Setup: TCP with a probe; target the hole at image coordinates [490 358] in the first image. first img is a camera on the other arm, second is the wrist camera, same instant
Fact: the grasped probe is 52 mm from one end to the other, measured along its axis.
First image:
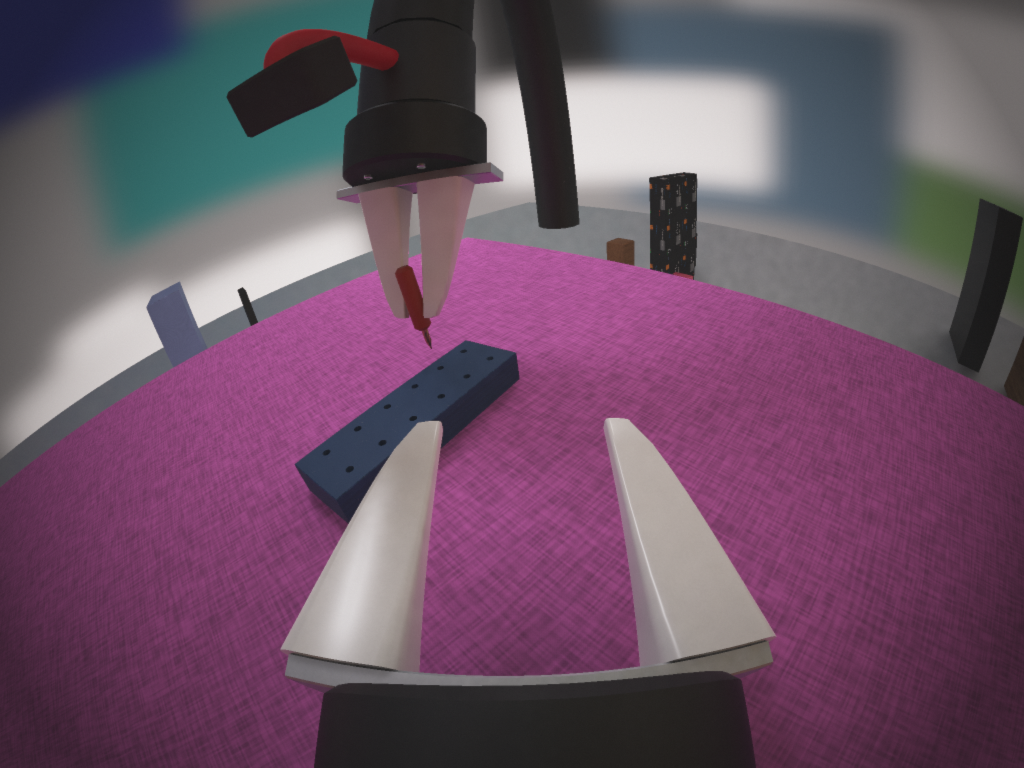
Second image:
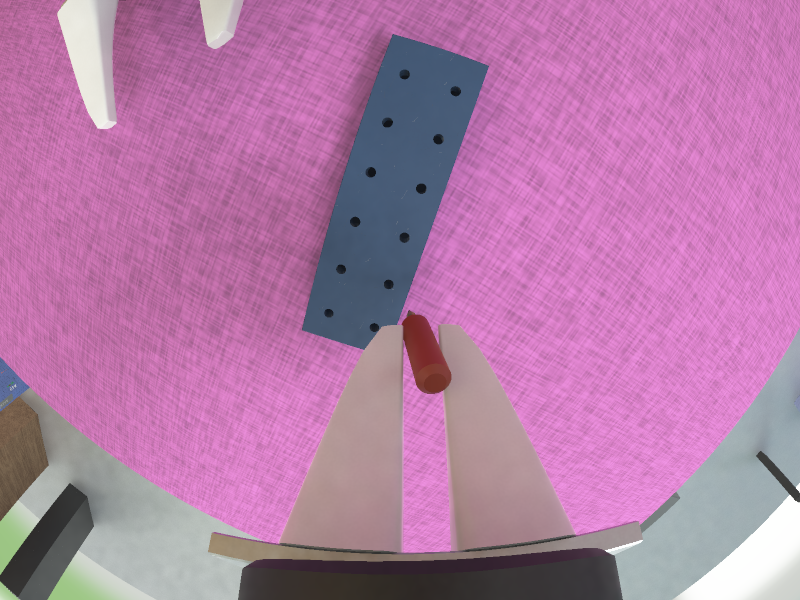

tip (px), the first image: [431, 348]
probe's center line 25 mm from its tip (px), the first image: [417, 311]
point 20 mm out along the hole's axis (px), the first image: [484, 327]
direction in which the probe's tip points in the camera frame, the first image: [0.25, 0.83, 0.49]
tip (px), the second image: [409, 310]
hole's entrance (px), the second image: [328, 313]
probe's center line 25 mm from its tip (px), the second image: [419, 338]
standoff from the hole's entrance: 8 mm
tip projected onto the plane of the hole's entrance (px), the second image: [409, 304]
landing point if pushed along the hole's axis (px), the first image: [434, 359]
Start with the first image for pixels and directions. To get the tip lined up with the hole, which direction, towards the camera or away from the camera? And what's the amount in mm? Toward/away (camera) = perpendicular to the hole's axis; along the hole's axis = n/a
13 mm towards
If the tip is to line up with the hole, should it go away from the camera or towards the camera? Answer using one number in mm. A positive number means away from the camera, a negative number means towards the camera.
-13
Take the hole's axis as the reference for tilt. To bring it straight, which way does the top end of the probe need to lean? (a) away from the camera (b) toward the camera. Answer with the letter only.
b
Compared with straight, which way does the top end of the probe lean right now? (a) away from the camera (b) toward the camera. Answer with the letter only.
a
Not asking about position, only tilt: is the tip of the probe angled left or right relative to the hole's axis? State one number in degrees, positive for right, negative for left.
6
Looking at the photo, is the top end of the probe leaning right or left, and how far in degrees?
Left, 6°
